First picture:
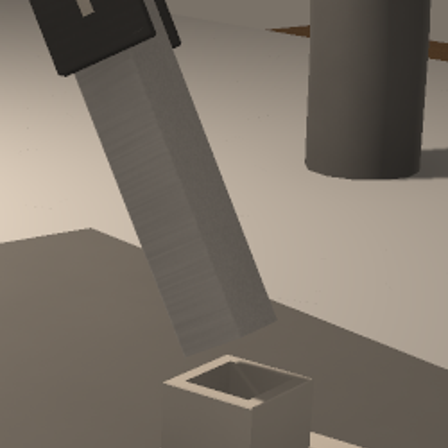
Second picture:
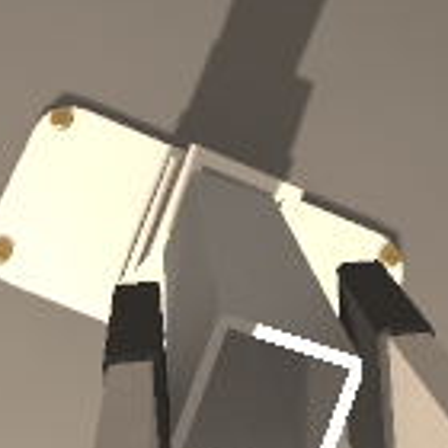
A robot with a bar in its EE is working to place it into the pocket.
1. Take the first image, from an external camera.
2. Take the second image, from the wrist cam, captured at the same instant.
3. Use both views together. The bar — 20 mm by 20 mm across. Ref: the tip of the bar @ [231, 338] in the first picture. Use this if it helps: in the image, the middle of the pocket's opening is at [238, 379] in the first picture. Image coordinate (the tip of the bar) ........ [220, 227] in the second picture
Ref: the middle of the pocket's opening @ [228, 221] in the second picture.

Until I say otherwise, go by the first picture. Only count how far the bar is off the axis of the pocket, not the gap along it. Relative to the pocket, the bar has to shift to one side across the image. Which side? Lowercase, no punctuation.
right

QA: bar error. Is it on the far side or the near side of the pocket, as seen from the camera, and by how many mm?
Far side, 5.2 mm

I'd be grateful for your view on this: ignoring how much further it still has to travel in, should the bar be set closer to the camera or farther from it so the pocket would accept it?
closer

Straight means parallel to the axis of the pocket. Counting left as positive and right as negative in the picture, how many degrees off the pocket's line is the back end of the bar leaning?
24°

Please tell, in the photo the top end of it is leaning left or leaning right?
left

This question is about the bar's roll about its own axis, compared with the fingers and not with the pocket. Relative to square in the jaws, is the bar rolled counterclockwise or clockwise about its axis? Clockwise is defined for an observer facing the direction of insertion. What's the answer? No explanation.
Clockwise

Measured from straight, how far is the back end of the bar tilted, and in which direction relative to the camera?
16°, away from the camera

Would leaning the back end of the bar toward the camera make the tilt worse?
No
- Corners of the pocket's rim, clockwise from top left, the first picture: [184, 381], [230, 361], [292, 378], [248, 400]
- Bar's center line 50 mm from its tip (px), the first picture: [163, 164]
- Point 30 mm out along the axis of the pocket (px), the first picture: [244, 272]
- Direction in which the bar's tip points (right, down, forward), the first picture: [0.37, 0.93, 0.07]
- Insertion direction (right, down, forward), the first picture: [-0.01, 0.92, 0.38]
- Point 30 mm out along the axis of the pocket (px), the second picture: [263, 187]
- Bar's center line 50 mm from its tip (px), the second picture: [238, 298]
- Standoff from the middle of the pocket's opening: 9.7 mm
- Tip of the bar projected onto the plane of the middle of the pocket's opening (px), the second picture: [210, 237]
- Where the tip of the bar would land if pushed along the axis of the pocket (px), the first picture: [229, 372]
